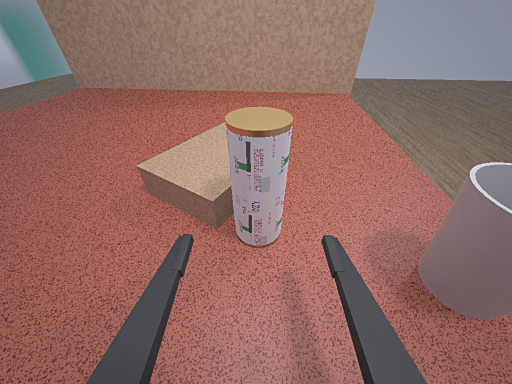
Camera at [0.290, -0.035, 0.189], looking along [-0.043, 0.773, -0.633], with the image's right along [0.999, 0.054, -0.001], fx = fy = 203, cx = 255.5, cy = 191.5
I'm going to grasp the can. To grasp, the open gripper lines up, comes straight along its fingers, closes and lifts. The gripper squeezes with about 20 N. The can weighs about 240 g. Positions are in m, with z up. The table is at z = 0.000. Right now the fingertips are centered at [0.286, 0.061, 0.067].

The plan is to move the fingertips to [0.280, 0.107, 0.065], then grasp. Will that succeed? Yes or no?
No

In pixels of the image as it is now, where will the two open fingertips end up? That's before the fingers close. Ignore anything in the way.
[200, 198] and [304, 198]

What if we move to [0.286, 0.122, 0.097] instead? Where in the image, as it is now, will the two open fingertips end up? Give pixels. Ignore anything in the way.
[206, 160] and [315, 161]

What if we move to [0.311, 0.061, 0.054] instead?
[228, 249] and [351, 250]
